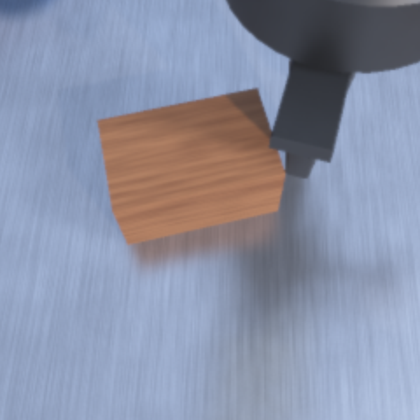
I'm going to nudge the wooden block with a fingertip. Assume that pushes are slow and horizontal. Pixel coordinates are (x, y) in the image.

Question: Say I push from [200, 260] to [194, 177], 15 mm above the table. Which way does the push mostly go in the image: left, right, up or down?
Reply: up

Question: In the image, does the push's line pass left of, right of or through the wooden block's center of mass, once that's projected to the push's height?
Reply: Through it

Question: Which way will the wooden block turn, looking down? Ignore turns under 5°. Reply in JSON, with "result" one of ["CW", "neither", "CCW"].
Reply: {"result": "neither"}
